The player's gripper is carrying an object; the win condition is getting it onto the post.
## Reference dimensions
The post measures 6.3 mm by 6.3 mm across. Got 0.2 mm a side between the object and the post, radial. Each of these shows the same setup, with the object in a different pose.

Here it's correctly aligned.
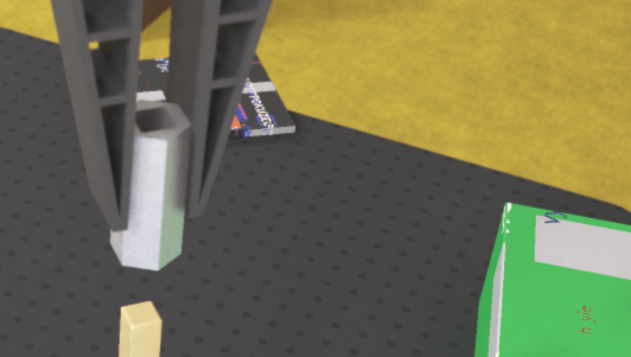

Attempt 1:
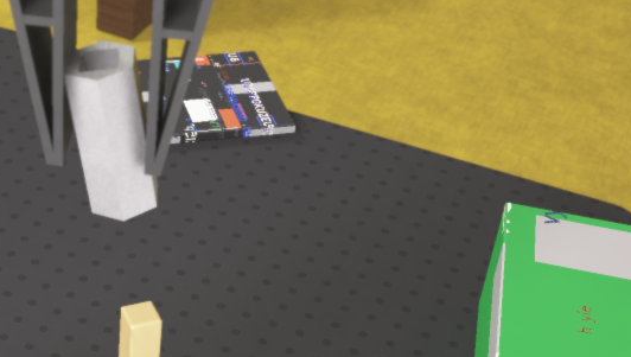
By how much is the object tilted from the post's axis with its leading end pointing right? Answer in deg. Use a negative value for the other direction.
11

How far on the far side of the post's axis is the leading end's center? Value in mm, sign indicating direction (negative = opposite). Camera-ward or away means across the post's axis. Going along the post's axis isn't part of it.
-1.4

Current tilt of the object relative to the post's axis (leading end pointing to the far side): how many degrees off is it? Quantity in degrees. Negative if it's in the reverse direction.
-1

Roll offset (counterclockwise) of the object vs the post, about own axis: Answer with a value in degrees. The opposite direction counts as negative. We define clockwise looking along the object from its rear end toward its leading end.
-22
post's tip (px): [141, 313]
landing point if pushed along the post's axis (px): [119, 316]
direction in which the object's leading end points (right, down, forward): [0.14, 0.81, 0.58]

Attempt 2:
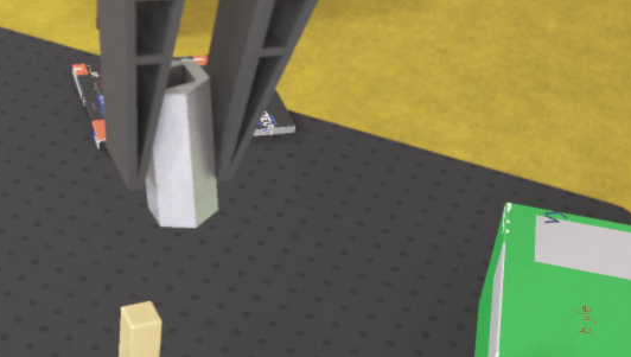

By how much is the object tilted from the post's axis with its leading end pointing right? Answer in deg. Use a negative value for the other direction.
8

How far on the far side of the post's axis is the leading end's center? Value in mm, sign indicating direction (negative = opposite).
7.6

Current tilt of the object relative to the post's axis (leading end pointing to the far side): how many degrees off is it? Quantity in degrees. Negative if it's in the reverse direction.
-1

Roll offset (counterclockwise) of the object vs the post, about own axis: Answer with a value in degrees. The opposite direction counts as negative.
0
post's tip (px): [141, 313]
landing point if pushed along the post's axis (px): [176, 289]
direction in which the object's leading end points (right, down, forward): [0.08, 0.81, 0.58]

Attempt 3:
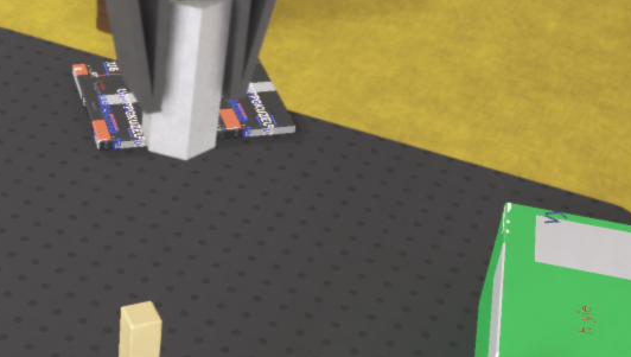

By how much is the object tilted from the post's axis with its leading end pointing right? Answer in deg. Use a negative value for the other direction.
-1

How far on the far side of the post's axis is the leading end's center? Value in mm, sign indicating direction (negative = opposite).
-1.6

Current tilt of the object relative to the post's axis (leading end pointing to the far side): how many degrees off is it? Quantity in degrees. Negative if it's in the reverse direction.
0

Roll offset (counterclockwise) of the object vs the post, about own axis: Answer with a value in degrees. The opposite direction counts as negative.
-9
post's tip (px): [141, 313]
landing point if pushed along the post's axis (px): [164, 320]
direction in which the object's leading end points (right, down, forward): [-0.07, 0.80, 0.59]

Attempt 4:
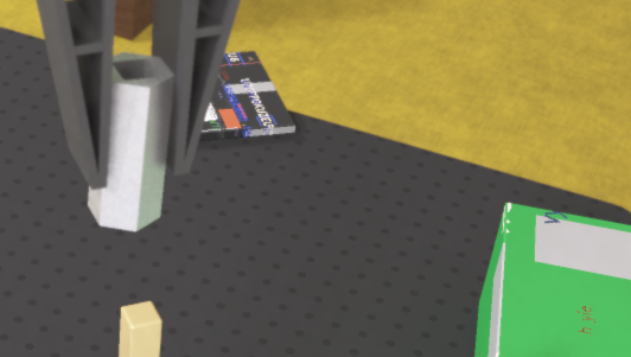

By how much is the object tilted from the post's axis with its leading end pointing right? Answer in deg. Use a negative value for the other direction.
-2

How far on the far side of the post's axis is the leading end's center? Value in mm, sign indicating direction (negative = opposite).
-1.3

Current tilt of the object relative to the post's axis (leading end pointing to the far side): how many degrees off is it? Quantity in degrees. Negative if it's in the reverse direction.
-4

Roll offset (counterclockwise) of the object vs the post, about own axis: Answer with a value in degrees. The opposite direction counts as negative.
0
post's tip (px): [141, 313]
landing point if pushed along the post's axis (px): [118, 316]
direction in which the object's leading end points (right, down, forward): [-0.08, 0.84, 0.54]

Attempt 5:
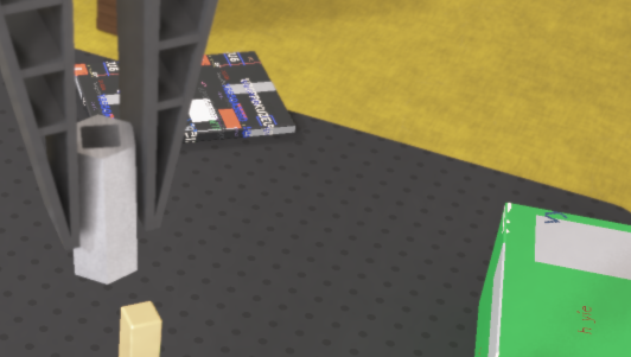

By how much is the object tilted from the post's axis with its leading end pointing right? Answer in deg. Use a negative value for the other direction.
3

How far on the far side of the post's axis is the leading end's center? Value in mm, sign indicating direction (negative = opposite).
0.5

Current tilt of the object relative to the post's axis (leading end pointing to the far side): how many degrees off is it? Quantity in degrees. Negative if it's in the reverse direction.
2

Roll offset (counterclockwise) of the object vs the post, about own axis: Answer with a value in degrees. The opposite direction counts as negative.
-15
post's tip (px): [141, 313]
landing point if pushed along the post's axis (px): [103, 309]
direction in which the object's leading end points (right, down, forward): [0.00, 0.78, 0.62]

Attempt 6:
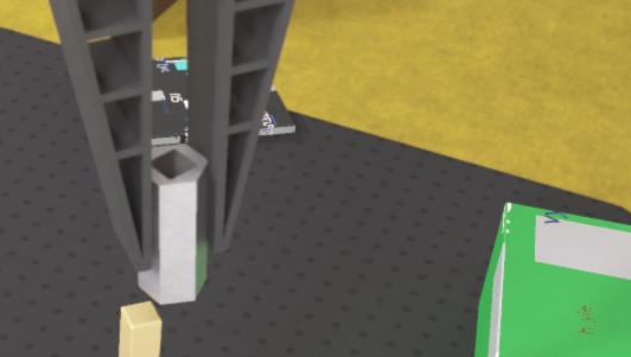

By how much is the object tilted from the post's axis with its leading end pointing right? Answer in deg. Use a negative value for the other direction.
3

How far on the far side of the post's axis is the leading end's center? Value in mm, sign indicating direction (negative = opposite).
4.6

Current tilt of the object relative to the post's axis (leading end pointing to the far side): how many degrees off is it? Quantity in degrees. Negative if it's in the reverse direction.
2

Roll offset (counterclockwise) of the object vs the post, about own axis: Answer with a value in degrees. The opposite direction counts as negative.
19
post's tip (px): [141, 313]
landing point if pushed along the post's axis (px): [171, 299]
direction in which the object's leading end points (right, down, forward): [0.01, 0.78, 0.62]

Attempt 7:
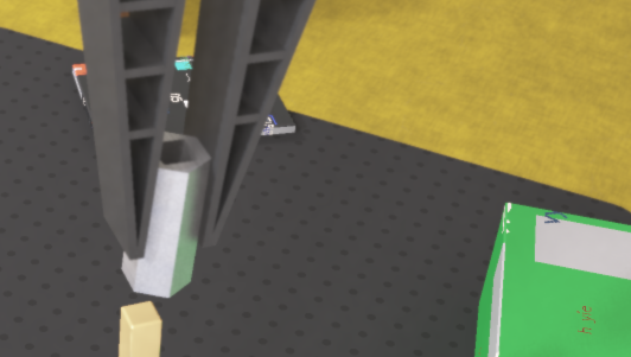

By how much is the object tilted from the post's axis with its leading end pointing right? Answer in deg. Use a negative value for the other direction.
-3

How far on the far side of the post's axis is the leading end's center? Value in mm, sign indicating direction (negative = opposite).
1.5

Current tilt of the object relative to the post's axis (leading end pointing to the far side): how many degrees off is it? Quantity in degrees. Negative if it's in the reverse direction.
-1

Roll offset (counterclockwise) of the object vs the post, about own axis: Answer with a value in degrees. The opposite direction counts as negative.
1
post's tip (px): [141, 313]
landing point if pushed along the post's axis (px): [153, 308]
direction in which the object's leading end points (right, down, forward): [-0.11, 0.80, 0.59]
